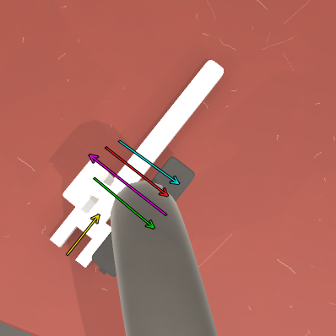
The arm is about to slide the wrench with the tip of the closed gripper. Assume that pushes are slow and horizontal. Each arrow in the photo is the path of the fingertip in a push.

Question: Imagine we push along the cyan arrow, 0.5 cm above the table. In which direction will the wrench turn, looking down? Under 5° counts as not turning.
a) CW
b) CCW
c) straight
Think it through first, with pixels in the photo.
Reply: The push goes from (119, 141) to (178, 183).
In the photo, it goes mostly right.
The center of mass is at (136, 166).
The push's line passes above the center of mass.
Pushing right, above the center of mass, turns it clockwise.
Answer: a
